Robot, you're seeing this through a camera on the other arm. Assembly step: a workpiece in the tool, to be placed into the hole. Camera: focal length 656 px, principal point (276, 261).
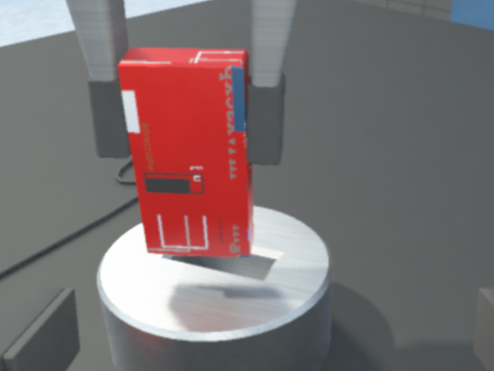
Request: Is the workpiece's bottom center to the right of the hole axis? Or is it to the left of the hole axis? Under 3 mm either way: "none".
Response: left
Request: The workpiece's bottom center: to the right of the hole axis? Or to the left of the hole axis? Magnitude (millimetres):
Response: 7 mm left
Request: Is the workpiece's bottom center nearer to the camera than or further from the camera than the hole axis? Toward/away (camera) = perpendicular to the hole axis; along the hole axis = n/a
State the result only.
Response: nearer
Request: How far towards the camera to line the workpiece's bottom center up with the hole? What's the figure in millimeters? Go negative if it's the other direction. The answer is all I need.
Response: -11
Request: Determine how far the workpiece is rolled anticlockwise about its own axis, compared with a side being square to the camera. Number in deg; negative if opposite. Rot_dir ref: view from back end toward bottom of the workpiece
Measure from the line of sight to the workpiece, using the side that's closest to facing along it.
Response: -12
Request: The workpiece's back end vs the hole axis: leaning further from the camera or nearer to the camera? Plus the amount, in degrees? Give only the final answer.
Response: 3° nearer
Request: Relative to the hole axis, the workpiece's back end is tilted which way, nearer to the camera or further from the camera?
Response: nearer
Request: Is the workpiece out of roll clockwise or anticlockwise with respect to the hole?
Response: anticlockwise
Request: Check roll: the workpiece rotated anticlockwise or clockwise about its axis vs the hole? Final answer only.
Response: anticlockwise
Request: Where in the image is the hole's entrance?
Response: (222, 255)
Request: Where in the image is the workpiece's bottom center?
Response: (201, 246)
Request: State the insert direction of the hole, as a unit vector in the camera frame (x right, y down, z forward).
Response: [0.01, 0.83, 0.56]
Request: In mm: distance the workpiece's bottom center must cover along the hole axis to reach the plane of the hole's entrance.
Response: 12 mm
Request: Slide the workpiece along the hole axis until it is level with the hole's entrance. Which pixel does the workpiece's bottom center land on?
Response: (204, 274)
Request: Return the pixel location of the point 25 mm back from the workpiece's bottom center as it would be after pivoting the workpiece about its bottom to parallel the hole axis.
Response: (195, 180)
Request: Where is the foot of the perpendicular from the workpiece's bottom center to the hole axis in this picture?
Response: (220, 228)
